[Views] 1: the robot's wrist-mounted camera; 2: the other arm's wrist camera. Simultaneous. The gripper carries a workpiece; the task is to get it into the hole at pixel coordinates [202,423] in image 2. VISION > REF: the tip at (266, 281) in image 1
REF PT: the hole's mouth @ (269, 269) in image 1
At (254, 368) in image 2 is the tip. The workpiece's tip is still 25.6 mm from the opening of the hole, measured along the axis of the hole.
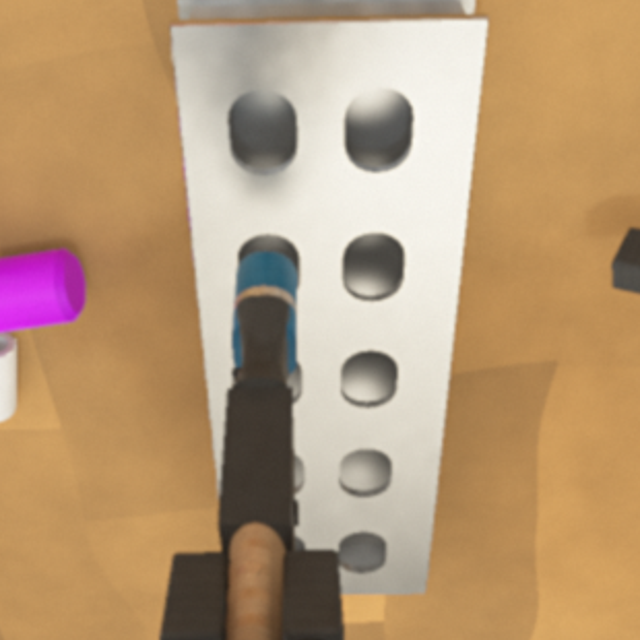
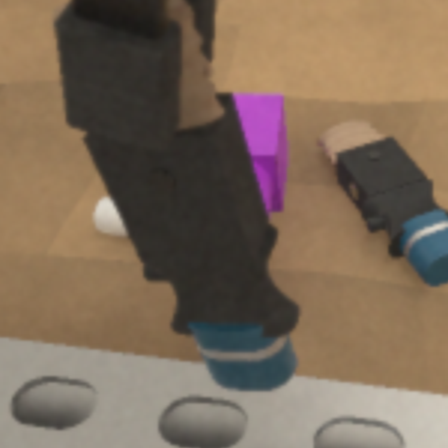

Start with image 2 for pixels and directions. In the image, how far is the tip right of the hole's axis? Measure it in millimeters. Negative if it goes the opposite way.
+14.8

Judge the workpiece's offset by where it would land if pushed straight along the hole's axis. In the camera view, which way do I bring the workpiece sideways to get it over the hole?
To the left

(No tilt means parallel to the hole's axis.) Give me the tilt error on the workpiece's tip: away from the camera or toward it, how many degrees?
Toward the camera, 4°

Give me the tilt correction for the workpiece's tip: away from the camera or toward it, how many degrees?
Away from the camera, 4°

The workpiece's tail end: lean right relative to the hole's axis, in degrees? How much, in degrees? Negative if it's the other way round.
-7

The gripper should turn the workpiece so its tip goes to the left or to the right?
So the tip goes to the left.

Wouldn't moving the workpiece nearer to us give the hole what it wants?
No
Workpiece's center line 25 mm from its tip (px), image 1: (263, 373)
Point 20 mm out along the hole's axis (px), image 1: (267, 322)
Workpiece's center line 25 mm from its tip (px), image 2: (223, 286)
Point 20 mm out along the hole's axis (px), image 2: (187, 372)
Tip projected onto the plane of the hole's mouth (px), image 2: (267, 434)
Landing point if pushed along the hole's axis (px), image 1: (269, 215)
